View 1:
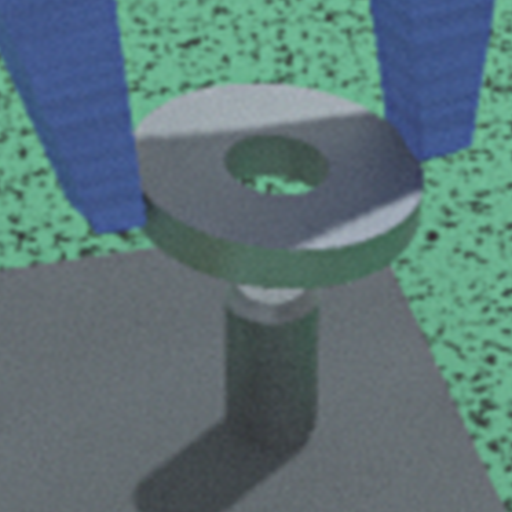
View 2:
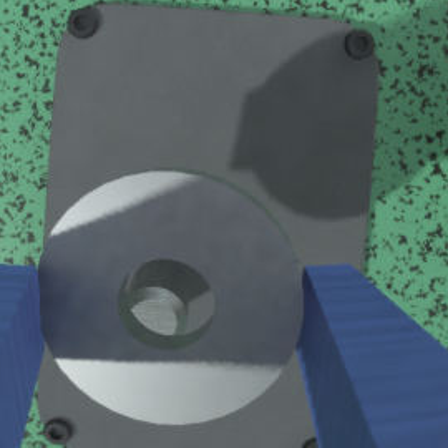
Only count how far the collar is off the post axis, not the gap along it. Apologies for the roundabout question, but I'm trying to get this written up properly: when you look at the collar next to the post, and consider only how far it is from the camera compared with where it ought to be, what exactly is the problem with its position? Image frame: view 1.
It's too close to the camera
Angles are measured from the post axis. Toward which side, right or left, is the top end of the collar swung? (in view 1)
right
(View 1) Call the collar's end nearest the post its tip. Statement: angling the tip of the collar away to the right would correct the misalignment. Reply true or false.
true
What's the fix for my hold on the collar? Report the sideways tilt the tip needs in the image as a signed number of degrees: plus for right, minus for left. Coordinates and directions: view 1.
5°
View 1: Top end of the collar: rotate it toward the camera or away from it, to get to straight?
Toward
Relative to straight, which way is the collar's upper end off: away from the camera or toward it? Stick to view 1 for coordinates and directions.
Its upper end is off away from the camera.
